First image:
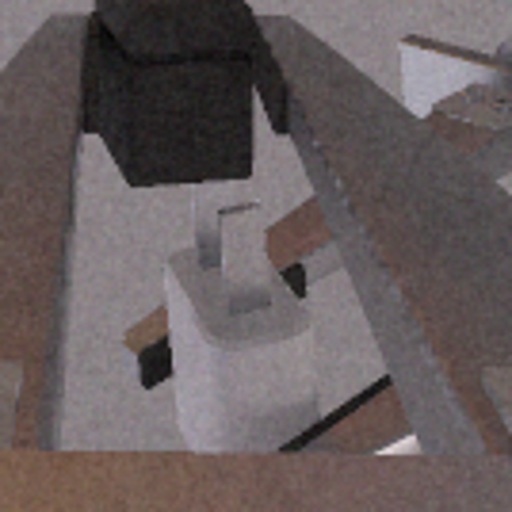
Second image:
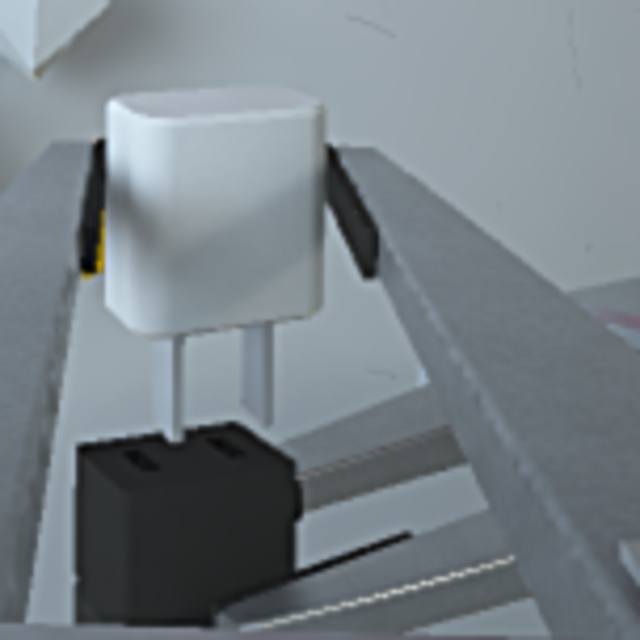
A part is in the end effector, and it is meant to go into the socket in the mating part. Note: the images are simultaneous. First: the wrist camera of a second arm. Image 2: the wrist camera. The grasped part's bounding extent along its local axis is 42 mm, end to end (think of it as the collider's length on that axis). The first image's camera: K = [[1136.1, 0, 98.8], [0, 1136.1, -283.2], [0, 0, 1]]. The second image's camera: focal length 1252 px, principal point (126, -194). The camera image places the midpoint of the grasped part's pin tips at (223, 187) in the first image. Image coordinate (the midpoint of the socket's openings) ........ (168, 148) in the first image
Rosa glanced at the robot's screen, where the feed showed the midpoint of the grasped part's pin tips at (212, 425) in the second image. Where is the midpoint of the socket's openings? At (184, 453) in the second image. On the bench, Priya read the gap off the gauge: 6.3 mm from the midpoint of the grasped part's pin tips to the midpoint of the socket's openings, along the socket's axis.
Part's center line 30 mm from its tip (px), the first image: (242, 383)
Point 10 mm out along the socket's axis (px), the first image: (168, 217)
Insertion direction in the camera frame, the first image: [0.01, -1.00, 0.01]
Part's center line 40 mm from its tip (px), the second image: (216, 113)
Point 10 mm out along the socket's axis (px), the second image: (184, 375)
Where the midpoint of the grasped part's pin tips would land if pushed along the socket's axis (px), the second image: (212, 476)
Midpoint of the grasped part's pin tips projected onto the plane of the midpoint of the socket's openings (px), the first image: (223, 144)
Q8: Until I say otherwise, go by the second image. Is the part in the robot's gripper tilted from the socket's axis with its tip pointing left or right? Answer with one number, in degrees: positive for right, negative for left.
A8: -1
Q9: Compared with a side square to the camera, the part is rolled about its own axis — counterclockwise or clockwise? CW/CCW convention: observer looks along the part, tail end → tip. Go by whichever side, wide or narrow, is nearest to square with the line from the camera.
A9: Counterclockwise
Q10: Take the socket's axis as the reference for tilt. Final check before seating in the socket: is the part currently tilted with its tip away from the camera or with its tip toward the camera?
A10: It is tilted with its tip 7° away from the camera.
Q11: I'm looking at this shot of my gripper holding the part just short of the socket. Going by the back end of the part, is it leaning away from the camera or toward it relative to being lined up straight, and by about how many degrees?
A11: Toward the camera, 7°
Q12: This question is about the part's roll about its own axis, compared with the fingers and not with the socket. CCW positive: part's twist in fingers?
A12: +22°
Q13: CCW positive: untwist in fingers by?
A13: -22°
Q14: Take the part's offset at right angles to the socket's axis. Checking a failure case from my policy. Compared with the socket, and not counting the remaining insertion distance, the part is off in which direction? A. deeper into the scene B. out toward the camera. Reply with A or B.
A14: B
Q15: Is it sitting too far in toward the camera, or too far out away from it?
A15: Too far in toward the camera
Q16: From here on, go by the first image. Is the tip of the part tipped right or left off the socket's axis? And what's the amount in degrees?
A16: Left, 6 degrees
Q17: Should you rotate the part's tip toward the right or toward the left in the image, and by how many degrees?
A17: Toward the right, 6°
